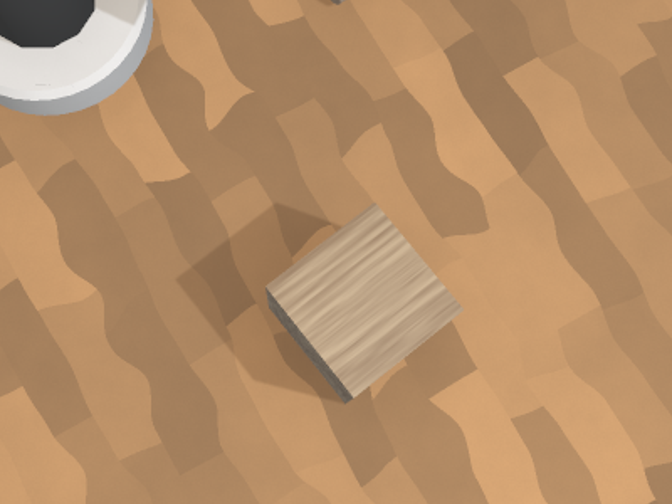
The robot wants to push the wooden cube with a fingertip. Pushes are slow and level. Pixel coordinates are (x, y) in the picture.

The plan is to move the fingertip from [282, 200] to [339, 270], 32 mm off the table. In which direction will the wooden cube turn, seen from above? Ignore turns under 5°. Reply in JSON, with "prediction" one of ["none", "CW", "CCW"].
{"prediction": "none"}
